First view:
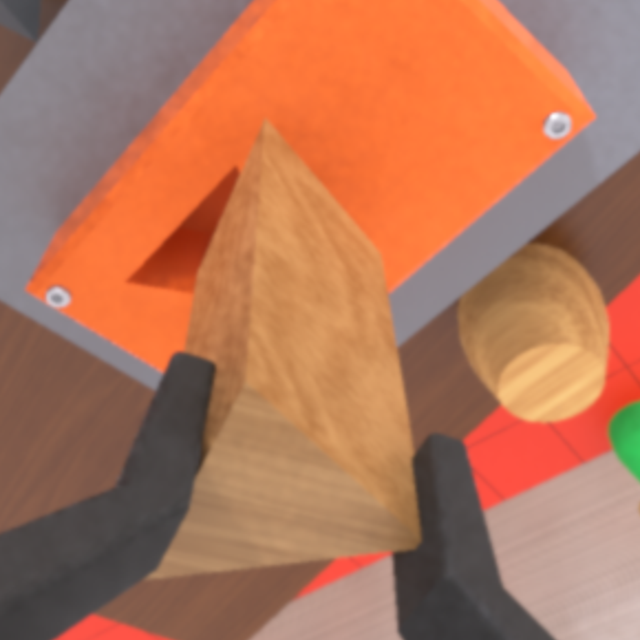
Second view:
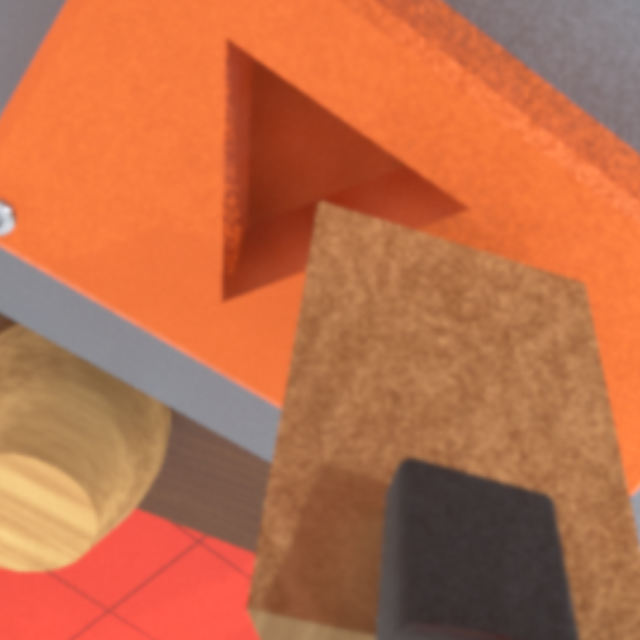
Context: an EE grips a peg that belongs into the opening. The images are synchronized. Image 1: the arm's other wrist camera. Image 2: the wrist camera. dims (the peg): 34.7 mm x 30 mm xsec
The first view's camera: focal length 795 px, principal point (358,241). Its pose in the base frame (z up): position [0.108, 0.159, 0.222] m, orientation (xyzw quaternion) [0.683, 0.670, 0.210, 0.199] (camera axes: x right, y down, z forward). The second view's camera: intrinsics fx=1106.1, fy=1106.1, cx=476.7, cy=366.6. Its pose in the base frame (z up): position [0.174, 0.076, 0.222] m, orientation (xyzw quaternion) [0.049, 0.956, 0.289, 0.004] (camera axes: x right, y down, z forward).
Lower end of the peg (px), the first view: (281,218)
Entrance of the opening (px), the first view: (221,256)
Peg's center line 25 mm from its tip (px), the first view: (279,303)
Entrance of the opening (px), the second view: (307,189)
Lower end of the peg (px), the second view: (429,307)
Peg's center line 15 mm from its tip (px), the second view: (429,377)
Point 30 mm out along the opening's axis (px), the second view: (276,308)
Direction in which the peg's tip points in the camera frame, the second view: [-0.03, -0.59, 0.81]
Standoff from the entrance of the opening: 9.4 mm
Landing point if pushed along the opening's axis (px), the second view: (430,271)
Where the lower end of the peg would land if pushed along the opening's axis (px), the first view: (284,192)
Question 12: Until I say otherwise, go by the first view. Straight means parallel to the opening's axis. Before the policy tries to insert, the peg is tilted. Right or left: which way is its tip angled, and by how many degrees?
Left, 3 degrees
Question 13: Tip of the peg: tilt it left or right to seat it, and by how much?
Right by 3°
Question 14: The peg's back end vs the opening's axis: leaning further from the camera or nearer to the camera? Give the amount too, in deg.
1 deg nearer
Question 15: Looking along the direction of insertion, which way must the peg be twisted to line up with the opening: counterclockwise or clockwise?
clockwise
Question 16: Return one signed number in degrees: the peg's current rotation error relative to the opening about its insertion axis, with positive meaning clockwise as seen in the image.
-18
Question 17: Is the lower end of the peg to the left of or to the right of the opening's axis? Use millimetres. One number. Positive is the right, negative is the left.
10.1
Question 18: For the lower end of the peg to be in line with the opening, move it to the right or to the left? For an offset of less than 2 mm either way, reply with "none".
Left
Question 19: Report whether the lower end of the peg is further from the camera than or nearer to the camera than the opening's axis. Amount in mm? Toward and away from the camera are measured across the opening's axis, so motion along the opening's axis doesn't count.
17.0 mm nearer
